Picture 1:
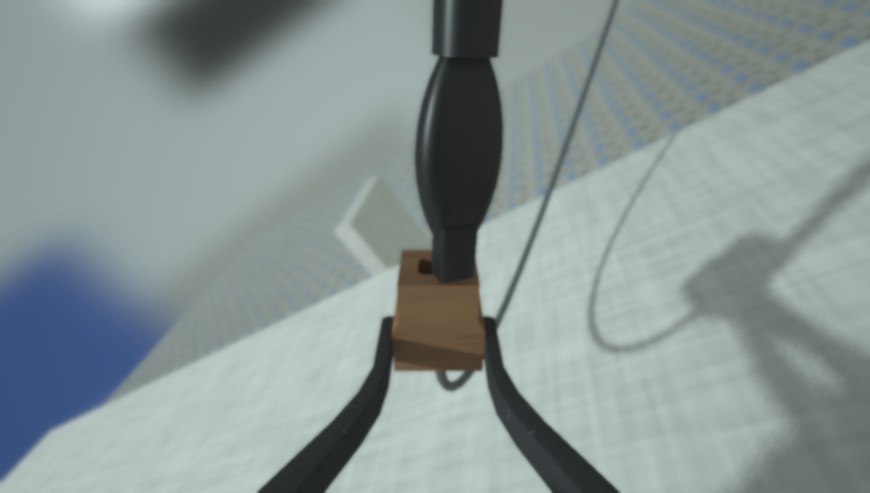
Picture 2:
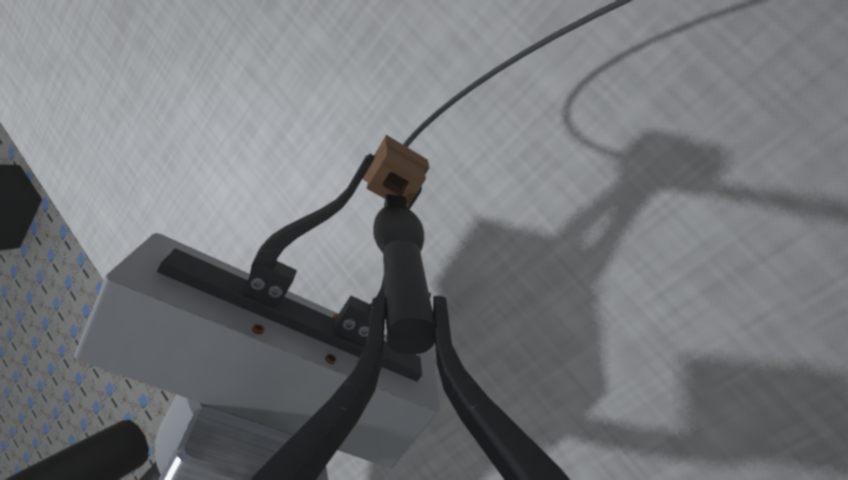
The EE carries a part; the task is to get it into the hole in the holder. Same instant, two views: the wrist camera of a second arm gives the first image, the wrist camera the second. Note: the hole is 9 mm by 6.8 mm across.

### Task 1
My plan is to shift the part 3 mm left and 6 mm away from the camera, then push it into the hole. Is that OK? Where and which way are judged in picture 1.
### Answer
Not yet. Swing the part's rear end 2° towards the camera, pivoting on its tip. Turn it 22° clockwise, as seen from its rear end. Then make that move, and slide it straight in.
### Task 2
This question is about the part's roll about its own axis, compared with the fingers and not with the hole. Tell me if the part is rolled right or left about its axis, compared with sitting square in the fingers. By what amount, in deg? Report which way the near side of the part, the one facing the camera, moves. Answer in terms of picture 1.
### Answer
left, 9°
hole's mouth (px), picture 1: (438, 266)
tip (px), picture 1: (452, 274)
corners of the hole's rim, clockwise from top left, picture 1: (418, 258), (458, 258), (459, 274), (417, 274)
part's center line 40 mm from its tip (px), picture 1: (464, 68)
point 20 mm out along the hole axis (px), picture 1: (438, 180)
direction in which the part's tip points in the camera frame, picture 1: [-0.03, 0.90, 0.44]
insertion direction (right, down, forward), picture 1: [0.00, 0.88, 0.48]
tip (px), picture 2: (395, 201)
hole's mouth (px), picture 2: (396, 183)
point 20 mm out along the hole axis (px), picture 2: (396, 205)
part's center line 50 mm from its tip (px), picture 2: (403, 269)
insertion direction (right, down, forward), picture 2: [-0.06, -0.46, 0.89]
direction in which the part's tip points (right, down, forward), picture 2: [-0.11, -0.44, 0.89]
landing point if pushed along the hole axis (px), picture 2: (395, 200)
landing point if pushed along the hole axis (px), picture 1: (452, 280)
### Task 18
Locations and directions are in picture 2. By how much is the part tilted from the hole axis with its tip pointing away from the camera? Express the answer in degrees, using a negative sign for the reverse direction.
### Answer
1
